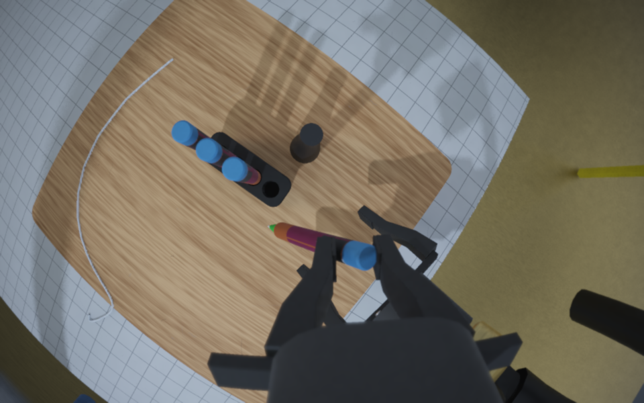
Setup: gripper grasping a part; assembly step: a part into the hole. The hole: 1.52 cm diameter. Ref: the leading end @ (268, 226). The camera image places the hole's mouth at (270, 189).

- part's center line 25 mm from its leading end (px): (279, 229)
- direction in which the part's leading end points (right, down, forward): [-0.50, -0.04, 0.86]
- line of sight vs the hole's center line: 3°
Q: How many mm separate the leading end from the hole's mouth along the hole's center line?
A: Hard to tell from nearly end-on: about 0 to 13 mm. A side view would settle it.
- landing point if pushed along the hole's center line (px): (268, 225)
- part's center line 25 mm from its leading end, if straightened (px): (266, 229)
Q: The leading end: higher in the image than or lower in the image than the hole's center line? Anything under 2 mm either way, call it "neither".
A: lower
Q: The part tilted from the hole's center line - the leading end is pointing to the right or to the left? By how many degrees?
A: 23° left
